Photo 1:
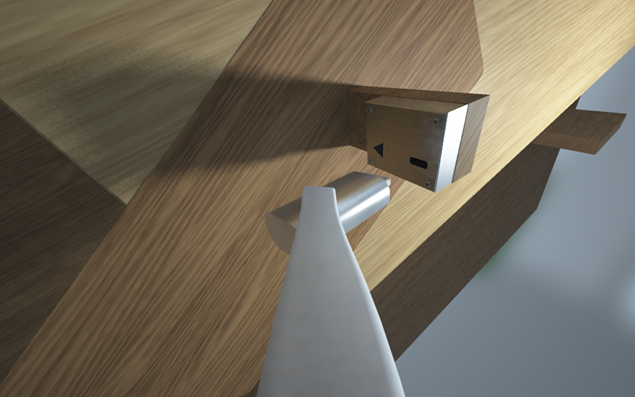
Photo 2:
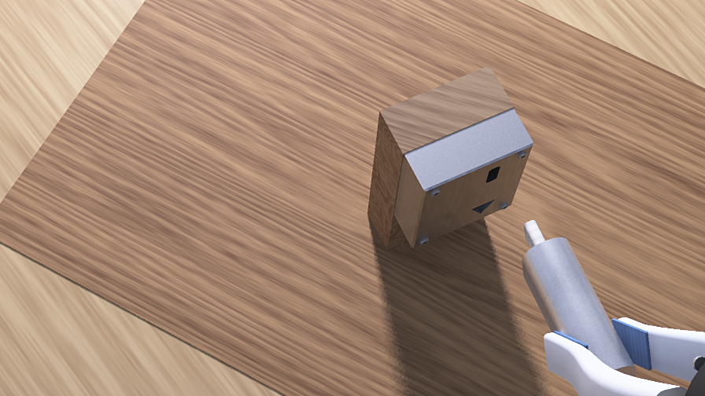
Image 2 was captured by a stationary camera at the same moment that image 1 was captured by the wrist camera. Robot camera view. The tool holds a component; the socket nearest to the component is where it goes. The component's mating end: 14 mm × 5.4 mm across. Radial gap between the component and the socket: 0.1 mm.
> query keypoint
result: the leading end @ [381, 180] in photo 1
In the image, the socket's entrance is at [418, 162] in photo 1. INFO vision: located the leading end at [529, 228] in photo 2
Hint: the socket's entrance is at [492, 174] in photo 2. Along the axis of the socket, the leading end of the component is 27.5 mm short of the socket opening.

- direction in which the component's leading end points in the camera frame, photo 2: [-0.34, -0.78, 0.52]
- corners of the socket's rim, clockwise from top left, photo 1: [410, 156], [428, 162], [427, 169], [409, 163]
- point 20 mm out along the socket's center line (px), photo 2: [514, 212]
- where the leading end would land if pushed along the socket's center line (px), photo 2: [500, 177]
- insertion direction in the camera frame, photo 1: [0.83, -0.40, 0.38]
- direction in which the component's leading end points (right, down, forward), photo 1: [0.74, -0.38, 0.56]

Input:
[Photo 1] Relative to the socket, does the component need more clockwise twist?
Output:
Yes.

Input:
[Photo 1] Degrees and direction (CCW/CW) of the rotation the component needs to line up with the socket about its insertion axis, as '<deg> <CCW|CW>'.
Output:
8 CW

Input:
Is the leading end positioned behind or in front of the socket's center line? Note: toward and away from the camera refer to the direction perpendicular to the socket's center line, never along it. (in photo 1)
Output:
behind
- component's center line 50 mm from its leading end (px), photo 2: [578, 322]
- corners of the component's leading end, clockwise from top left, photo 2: [523, 223], [534, 219], [535, 233], [525, 237]

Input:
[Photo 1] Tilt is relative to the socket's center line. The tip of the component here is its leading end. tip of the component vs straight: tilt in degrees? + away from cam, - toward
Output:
+11°

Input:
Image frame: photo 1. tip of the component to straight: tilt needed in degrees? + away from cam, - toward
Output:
-11°
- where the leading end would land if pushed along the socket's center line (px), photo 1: [409, 165]

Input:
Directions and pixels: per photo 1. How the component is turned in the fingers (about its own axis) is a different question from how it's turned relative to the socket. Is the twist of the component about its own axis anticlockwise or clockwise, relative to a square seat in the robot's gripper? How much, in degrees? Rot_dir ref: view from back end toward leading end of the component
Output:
anticlockwise, 17 deg
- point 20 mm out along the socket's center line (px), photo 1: [398, 173]

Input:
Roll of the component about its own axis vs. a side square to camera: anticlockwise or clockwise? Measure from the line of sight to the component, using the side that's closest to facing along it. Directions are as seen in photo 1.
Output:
clockwise

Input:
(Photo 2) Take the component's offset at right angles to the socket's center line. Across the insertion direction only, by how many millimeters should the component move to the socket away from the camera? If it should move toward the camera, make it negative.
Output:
-8 mm

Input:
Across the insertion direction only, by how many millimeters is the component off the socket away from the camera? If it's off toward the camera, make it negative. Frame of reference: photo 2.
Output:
+8 mm
